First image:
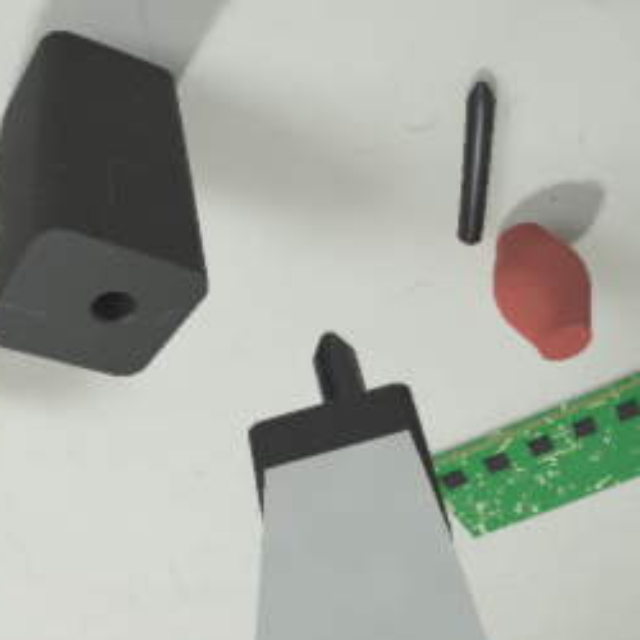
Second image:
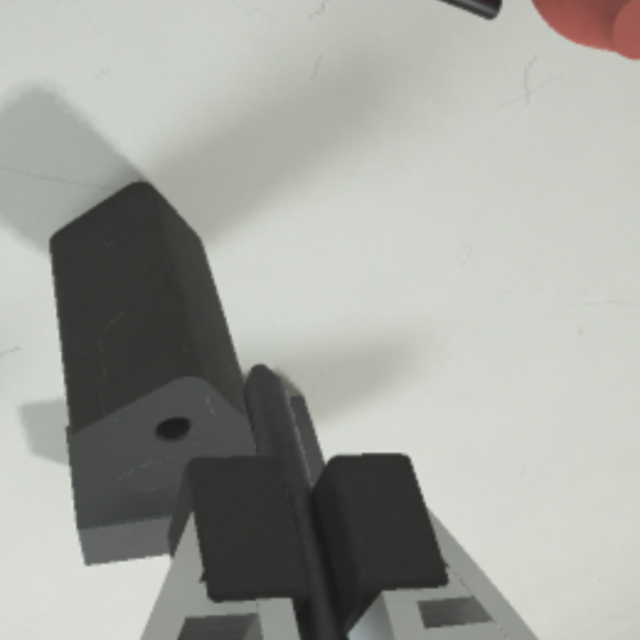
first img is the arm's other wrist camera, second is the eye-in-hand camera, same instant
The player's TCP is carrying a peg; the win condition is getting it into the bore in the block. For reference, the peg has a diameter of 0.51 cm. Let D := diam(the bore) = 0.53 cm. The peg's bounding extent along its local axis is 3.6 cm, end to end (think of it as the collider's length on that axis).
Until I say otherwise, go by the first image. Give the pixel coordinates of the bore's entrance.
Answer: (114, 308)
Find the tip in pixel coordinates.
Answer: (328, 337)
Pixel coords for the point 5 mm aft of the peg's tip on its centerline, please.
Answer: (337, 371)
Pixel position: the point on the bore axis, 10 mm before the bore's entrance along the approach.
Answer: (117, 373)
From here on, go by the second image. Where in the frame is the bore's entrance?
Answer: (174, 429)
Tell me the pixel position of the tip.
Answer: (258, 369)
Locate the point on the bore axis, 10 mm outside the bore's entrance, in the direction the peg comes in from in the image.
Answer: (186, 486)
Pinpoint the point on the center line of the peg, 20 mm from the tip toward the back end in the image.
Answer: (294, 513)
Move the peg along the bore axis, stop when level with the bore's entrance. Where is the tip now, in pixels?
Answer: (241, 313)
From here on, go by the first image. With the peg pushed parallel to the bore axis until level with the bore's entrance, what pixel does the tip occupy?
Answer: (313, 278)
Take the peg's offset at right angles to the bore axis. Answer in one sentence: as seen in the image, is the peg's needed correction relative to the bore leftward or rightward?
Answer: Its needed correction is leftward.
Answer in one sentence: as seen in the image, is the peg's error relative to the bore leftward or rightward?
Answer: Its error is rightward.
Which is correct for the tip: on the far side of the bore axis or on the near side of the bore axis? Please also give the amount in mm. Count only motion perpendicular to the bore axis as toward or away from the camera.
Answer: 0.0 mm
